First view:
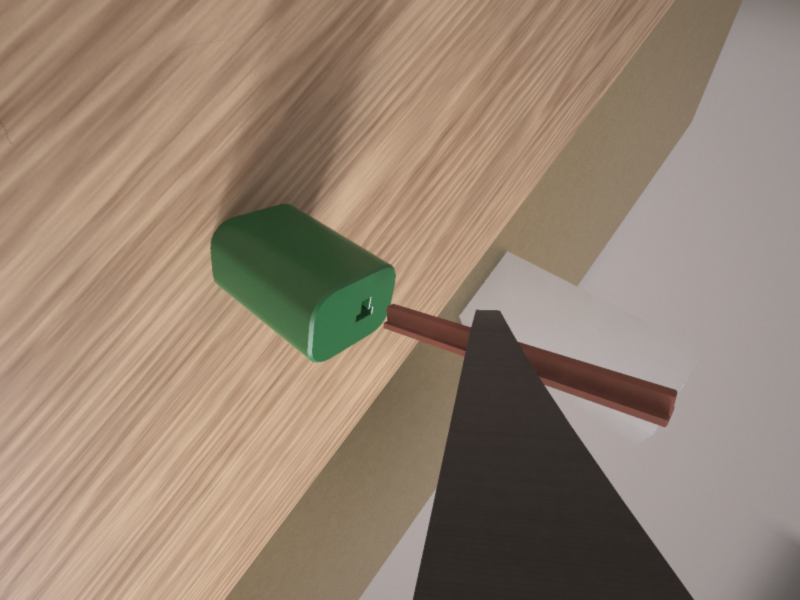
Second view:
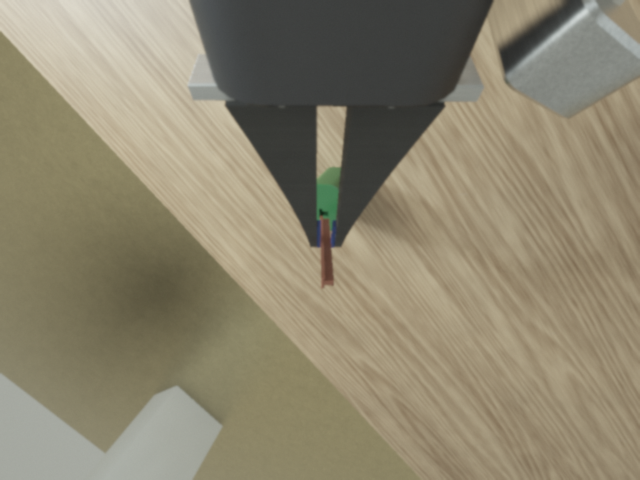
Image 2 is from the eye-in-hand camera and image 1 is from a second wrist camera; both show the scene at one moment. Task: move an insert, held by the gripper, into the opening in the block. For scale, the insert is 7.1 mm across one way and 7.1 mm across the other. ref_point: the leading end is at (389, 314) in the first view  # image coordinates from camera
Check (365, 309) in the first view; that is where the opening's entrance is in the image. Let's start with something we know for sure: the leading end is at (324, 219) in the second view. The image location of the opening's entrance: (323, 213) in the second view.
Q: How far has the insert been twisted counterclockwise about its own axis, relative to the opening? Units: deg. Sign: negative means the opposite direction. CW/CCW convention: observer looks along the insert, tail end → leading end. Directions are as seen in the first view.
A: -2
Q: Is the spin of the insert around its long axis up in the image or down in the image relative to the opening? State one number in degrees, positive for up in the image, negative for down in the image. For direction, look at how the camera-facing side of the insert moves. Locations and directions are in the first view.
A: 2
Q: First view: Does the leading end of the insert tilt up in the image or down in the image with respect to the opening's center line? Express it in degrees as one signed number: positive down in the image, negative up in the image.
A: 12
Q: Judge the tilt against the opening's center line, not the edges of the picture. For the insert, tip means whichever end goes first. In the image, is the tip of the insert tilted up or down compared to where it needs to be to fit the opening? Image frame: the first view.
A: down
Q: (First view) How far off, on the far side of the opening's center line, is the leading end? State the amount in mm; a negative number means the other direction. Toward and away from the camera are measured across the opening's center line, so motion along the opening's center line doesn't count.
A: -1.8
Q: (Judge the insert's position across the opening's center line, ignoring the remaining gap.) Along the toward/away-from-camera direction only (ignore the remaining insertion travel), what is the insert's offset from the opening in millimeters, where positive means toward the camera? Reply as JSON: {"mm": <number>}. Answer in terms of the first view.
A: {"mm": 1.8}
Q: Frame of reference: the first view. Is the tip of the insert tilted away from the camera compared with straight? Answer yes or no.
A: yes
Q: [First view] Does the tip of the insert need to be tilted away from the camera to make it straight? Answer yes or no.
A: no
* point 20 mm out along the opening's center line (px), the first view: (409, 339)
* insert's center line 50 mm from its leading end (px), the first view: (530, 360)
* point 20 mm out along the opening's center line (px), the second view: (316, 223)
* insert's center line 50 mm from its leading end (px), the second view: (326, 252)
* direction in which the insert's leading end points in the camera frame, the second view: [0.00, -0.50, 0.87]
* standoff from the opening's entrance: 9.8 mm
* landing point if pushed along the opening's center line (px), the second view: (327, 215)
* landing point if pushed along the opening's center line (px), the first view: (368, 300)
